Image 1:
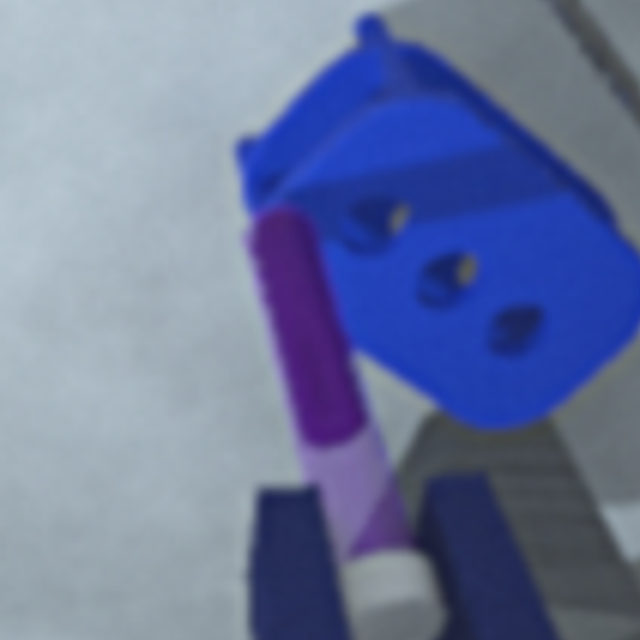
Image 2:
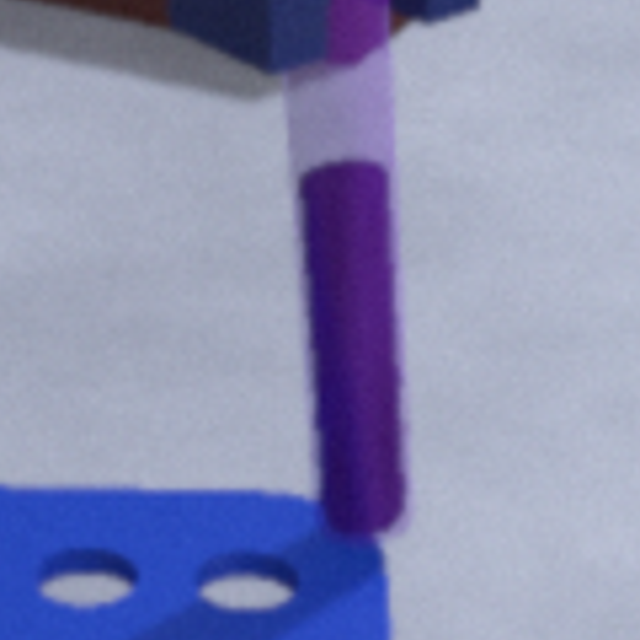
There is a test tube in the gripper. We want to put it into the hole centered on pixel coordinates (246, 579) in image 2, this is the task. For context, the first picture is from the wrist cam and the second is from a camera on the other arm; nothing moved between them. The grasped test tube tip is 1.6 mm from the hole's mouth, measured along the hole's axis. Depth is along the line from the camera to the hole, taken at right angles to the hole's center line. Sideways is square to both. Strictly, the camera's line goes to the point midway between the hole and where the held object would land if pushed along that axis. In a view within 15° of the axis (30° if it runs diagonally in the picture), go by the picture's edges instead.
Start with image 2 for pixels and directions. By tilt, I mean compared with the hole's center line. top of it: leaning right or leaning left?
left

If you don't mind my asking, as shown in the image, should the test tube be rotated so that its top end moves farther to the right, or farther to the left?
Its top end should move 6° farther to the right.

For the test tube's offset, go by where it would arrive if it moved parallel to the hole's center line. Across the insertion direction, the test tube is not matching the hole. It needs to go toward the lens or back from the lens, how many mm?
Toward the lens, 8.3 mm.

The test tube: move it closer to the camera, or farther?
Closer

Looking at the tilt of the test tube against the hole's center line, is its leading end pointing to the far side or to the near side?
near side
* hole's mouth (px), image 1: (375, 226)
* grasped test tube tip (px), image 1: (278, 229)
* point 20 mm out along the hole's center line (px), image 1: (408, 313)
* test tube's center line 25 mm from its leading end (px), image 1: (315, 360)
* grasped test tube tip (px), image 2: (364, 524)
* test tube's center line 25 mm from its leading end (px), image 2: (350, 284)
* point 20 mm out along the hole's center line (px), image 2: (253, 393)
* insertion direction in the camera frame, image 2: [0.04, 0.82, 0.58]
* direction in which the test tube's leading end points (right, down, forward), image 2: [0.14, 0.84, 0.52]
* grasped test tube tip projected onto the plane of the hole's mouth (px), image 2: (363, 538)
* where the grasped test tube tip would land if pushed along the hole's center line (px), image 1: (276, 222)

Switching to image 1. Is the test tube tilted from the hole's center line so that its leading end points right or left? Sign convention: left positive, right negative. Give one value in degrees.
0

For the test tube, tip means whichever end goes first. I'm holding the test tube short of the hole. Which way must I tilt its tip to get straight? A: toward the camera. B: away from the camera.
B

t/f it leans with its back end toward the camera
false
